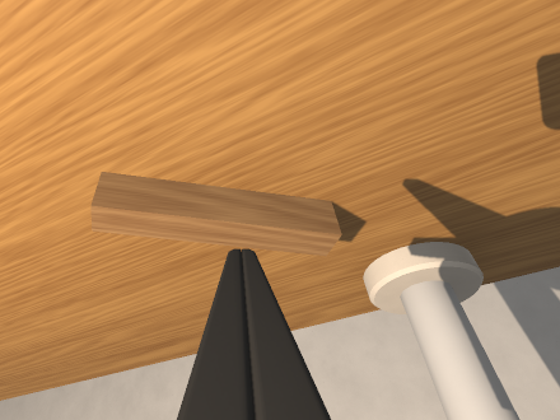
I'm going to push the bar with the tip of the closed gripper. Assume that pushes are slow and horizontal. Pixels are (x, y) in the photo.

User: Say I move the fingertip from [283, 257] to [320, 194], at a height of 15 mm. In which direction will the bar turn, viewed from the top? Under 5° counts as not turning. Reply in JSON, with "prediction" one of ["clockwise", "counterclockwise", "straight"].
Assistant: {"prediction": "counterclockwise"}
